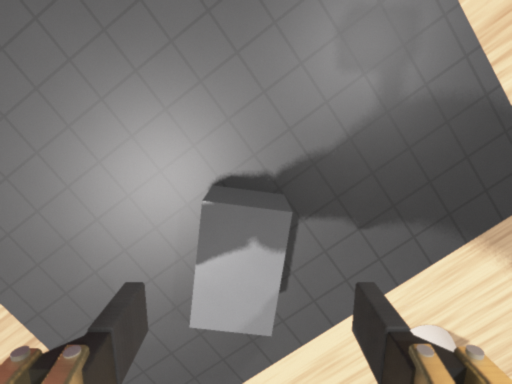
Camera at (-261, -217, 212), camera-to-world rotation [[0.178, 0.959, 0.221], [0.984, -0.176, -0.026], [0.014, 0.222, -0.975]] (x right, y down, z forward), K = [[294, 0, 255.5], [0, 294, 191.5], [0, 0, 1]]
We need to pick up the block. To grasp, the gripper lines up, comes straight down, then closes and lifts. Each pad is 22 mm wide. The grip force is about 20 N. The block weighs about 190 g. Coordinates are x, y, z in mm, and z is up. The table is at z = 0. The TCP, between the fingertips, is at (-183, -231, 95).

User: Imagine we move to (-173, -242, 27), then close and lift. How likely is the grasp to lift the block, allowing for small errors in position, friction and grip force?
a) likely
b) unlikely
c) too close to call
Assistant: a
